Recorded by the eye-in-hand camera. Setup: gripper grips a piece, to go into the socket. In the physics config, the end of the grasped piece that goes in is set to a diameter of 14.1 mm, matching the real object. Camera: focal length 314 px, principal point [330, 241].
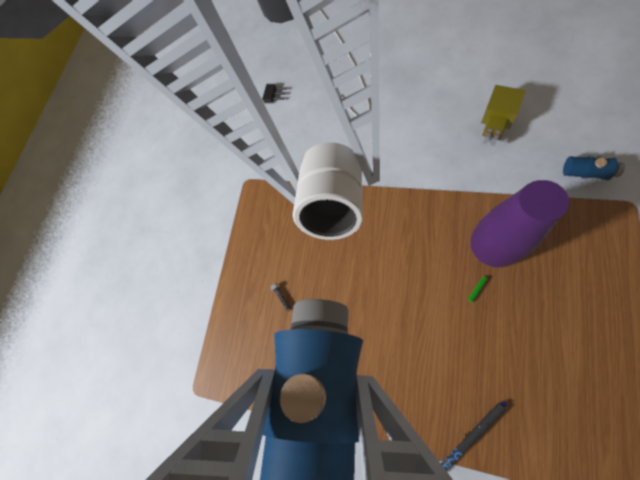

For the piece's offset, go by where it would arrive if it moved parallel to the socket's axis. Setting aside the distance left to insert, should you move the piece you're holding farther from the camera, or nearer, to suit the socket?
Nearer

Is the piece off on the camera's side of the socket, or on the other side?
the other side

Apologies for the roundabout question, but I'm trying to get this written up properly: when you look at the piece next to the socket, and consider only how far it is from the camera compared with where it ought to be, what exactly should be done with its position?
Move it closer to the camera

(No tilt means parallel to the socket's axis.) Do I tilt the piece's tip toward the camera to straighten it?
No.

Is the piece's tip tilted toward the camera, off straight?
Yes.

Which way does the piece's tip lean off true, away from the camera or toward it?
Toward
